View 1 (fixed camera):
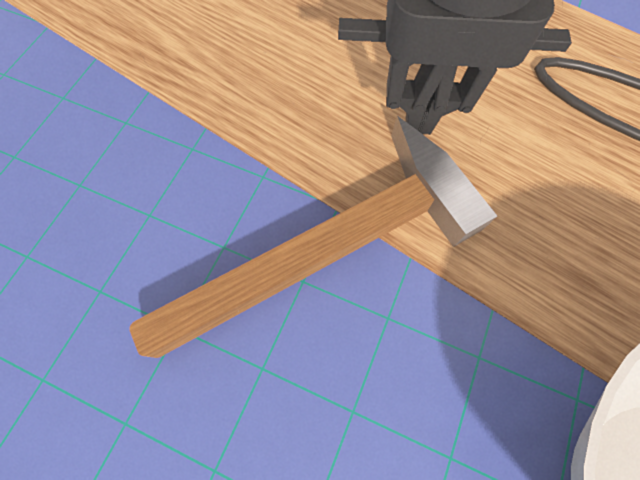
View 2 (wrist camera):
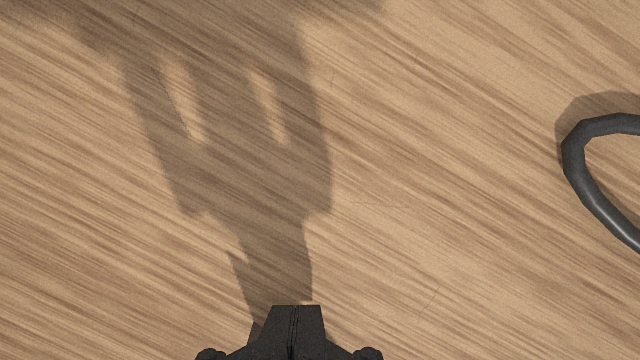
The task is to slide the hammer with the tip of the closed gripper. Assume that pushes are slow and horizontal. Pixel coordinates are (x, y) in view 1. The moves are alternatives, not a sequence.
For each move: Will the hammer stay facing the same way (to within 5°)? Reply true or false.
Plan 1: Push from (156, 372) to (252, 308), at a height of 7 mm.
true
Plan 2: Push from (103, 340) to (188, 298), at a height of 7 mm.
true
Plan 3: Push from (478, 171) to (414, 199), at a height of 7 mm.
true
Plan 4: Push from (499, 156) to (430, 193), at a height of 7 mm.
true
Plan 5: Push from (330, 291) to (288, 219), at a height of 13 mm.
false
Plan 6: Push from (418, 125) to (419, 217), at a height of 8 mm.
false
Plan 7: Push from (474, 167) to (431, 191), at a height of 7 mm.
true
